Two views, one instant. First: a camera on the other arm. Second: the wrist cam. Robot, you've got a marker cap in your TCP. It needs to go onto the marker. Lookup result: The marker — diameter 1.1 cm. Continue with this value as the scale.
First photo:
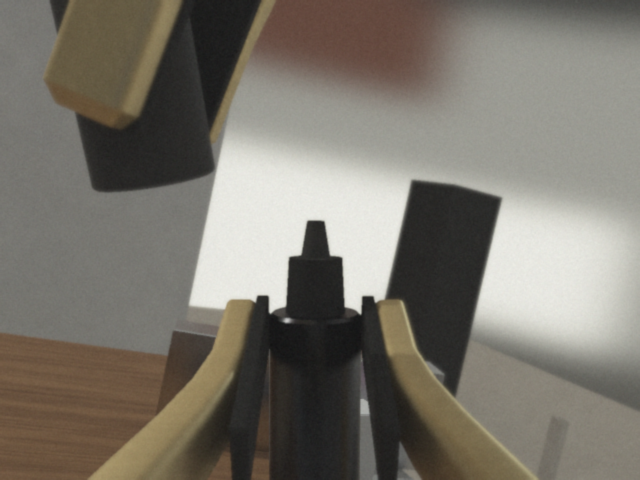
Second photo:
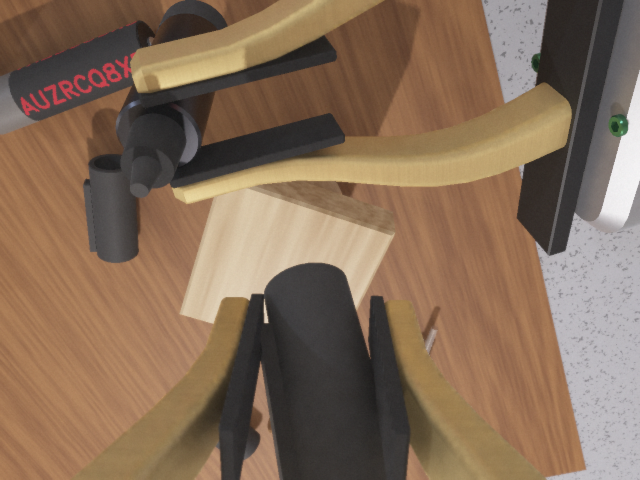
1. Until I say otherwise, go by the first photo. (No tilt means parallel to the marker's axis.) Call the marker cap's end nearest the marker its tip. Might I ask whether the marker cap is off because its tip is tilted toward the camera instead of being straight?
No
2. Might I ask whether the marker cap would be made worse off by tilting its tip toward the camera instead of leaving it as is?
No
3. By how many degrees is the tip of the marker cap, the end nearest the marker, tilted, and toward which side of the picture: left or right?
9° to the right
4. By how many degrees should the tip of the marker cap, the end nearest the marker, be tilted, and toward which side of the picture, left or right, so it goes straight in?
9° to the left
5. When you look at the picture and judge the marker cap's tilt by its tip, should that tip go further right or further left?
The tip should go further left.
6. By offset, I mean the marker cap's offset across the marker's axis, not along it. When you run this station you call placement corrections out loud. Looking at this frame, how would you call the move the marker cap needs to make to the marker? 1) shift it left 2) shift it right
2
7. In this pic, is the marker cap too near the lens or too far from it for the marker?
Too near
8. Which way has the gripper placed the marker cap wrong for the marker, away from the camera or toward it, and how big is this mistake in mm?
Toward the camera, 25 mm.
